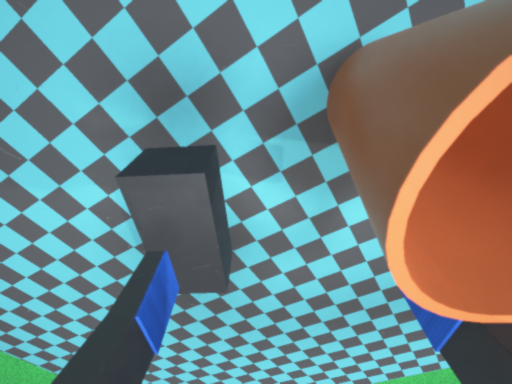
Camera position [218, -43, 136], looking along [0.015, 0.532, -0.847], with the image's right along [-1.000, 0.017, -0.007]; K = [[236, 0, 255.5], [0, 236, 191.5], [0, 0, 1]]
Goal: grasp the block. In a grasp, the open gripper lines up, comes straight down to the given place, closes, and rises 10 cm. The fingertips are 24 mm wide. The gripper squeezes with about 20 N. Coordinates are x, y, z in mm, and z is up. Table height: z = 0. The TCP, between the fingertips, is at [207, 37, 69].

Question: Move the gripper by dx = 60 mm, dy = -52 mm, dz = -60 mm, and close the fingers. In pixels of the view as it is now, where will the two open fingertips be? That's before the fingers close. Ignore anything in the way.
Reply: [74, 113] and [258, 106]

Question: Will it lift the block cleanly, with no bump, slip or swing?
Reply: No

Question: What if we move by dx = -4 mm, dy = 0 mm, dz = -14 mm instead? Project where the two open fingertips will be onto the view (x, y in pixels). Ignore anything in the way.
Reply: [191, 246] and [398, 242]

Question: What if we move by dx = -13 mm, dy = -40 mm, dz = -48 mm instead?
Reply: [212, 141] and [404, 135]

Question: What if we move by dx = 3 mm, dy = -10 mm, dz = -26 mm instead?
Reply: [180, 214] and [376, 210]
